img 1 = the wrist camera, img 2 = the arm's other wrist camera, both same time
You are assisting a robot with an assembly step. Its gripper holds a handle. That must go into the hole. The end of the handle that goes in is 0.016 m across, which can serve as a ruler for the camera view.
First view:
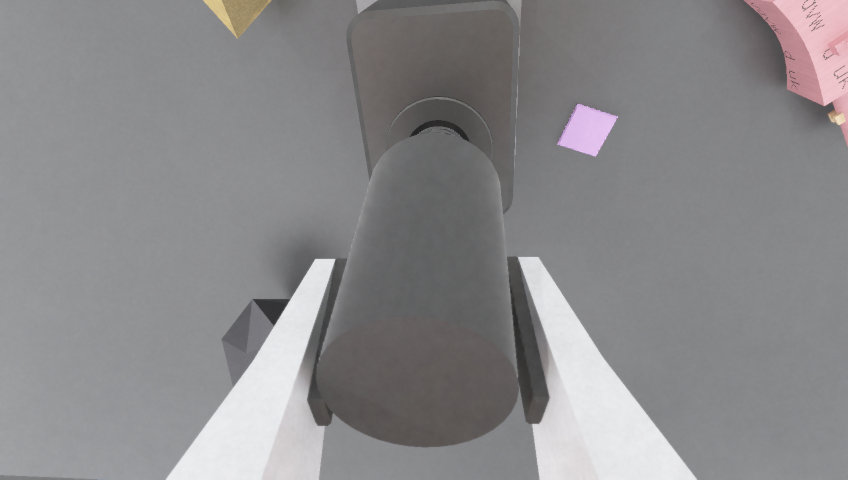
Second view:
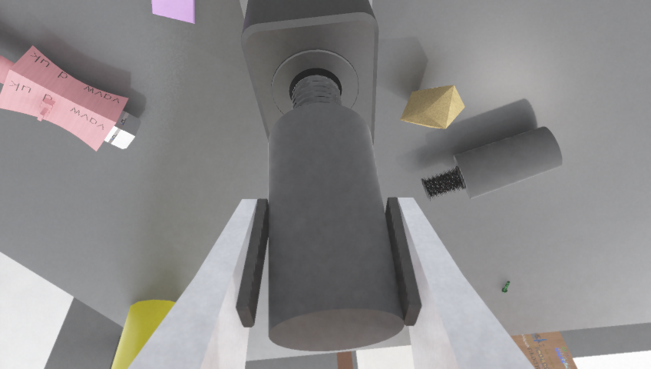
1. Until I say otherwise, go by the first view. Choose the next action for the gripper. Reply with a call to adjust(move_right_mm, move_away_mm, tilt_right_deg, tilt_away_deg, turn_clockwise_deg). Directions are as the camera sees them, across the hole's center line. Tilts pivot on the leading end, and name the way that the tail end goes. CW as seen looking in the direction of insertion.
adjust(0.0, 0.1, 0, 0, 0)
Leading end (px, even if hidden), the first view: (438, 154)
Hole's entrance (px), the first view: (438, 151)
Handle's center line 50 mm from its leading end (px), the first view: (427, 271)
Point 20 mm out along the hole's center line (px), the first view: (435, 186)
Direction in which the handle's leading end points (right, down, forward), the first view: [0.06, -0.56, 0.83]
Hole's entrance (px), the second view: (315, 92)
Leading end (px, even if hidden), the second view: (315, 95)
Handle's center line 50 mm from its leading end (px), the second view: (327, 224)
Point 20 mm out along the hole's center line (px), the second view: (319, 132)
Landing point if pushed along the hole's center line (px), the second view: (315, 92)
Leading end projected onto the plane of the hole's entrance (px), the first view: (438, 151)

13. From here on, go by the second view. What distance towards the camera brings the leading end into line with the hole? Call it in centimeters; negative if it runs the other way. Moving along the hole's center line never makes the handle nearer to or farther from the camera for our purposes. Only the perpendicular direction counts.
0.01
